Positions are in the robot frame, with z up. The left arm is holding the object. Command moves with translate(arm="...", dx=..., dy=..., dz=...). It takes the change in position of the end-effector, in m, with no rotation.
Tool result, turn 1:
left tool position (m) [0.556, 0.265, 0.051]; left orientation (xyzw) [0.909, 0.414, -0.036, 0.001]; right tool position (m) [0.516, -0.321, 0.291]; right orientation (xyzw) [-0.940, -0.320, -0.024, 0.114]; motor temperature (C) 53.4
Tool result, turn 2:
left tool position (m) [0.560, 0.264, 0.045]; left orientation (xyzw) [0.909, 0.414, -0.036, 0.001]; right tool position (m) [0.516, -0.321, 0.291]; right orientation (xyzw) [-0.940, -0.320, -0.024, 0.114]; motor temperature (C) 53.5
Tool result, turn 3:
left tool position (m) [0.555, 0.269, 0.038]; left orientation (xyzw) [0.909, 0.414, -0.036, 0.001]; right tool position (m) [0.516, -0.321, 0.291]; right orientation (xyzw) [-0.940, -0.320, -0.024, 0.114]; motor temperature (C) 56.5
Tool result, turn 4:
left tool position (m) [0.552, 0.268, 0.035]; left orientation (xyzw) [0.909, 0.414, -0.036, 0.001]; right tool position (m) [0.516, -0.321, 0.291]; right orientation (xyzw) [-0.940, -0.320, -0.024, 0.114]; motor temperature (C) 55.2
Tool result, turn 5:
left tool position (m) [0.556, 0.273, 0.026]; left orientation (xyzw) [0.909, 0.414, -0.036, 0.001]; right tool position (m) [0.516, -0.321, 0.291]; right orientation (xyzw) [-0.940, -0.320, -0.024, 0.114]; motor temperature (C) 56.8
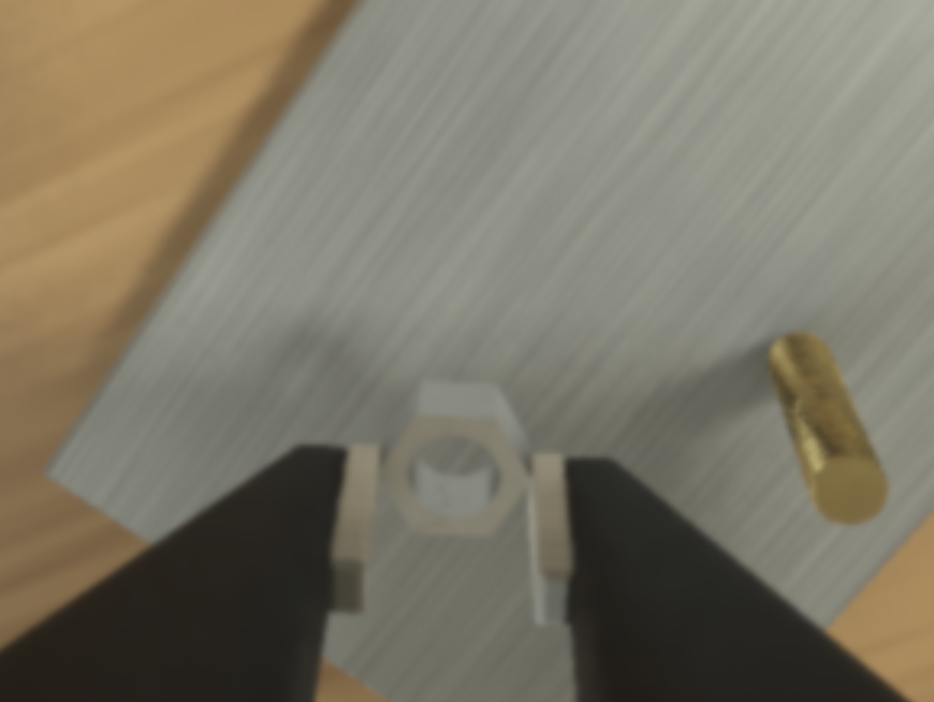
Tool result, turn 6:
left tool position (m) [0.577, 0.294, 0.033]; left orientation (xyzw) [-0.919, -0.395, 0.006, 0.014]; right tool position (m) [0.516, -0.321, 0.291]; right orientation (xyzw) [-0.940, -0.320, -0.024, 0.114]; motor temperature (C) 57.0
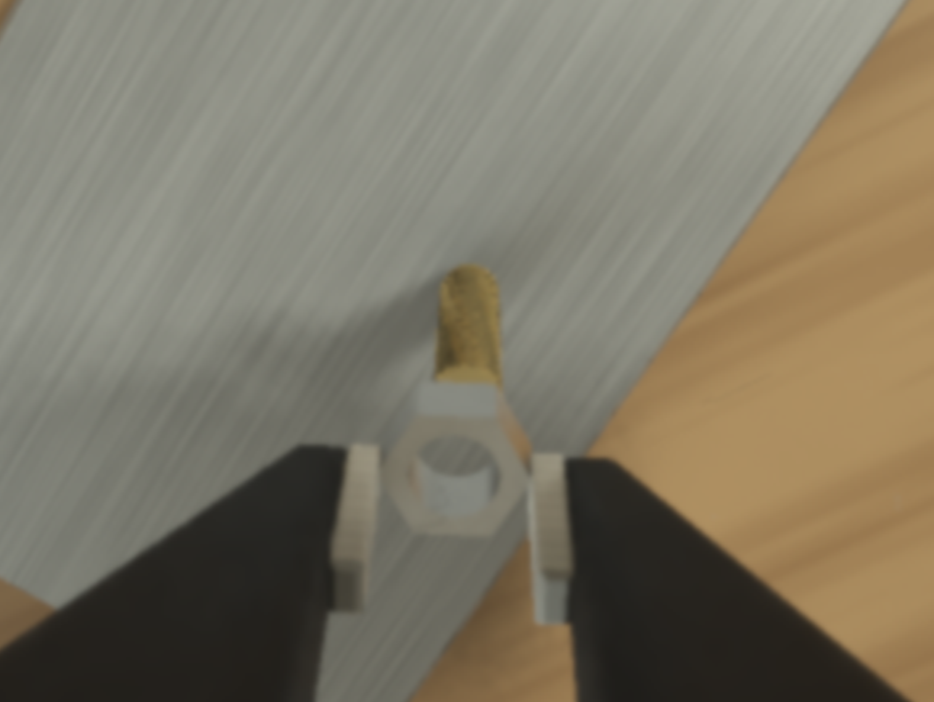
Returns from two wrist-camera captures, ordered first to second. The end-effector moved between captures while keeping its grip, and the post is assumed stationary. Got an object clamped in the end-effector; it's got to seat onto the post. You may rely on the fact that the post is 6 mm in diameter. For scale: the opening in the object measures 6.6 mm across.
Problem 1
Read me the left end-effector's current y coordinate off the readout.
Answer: 0.294
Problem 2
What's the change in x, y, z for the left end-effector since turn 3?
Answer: [0.022, 0.025, -0.005]
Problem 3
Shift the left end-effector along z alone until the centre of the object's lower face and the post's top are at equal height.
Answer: translate(arm="left", dx=0.000, dy=0.000, dz=-0.010)
